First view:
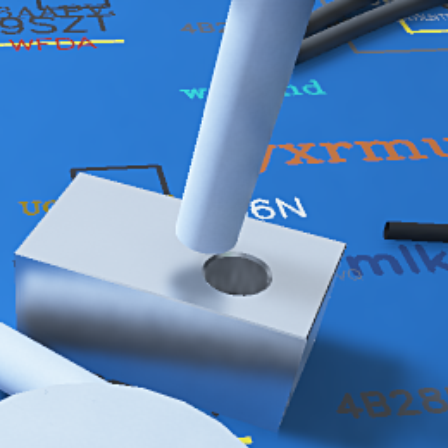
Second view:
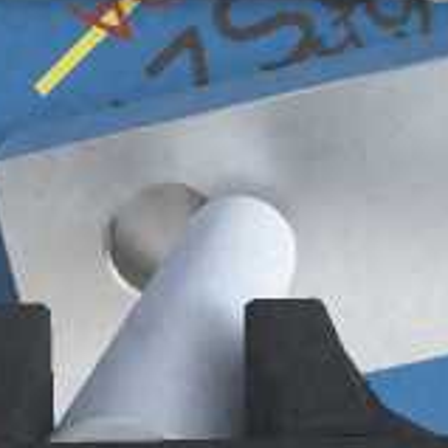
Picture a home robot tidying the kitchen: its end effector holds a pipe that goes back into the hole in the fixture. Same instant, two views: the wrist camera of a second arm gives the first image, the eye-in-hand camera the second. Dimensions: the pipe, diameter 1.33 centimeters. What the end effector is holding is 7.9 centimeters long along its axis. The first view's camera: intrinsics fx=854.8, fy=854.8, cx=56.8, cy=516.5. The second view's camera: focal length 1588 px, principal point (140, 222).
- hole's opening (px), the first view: (237, 273)
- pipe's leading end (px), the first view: (206, 233)
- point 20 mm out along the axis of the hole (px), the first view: (256, 188)
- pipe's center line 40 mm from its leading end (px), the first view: (261, 42)
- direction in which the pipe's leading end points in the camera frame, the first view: [-0.09, 0.55, 0.83]
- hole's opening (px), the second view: (165, 243)
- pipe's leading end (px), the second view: (238, 252)
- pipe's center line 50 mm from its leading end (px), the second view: (177, 384)
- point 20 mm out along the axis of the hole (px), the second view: (155, 284)
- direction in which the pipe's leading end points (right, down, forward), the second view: [0.16, -0.20, 0.97]
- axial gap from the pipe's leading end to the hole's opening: 6.3 mm
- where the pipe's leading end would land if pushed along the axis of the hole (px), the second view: (238, 240)
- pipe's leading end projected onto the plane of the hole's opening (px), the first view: (201, 258)
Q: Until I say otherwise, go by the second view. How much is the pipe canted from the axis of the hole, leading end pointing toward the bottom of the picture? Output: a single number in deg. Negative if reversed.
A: 0
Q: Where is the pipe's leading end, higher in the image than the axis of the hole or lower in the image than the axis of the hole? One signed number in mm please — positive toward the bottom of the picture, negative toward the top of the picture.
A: -0.4
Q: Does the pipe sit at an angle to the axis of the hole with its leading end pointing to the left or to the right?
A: right
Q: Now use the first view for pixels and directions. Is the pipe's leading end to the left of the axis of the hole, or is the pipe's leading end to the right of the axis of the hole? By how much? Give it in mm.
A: left, 8.0 mm
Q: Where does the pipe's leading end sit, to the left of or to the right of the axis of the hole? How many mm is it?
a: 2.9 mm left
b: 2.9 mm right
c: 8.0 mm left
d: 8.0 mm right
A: c
